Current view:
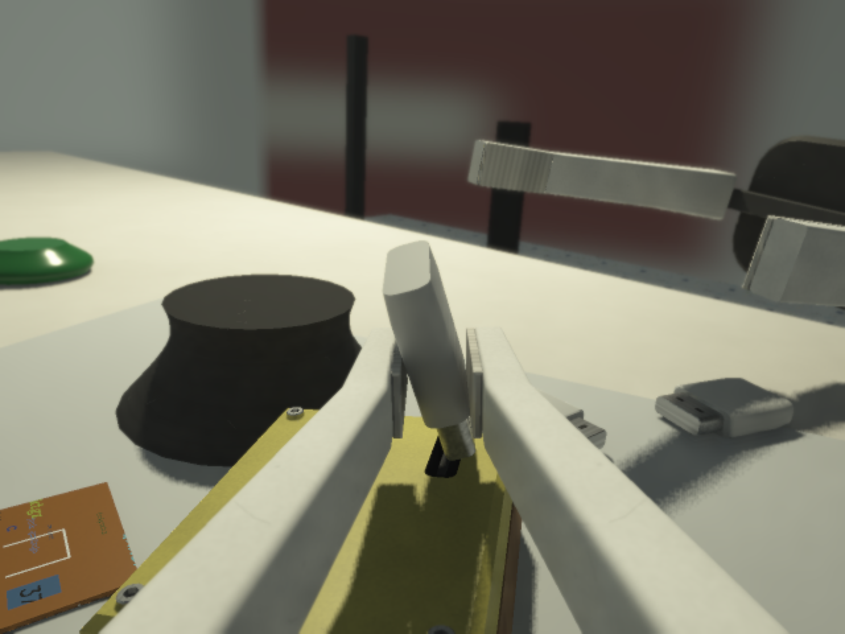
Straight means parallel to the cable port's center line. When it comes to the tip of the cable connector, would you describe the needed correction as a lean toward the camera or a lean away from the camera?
Toward

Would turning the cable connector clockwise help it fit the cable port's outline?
Yes.

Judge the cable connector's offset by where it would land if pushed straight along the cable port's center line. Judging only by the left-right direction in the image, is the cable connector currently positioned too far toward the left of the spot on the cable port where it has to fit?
No

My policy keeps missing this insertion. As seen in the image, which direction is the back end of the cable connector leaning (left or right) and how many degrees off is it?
Left, 13 degrees
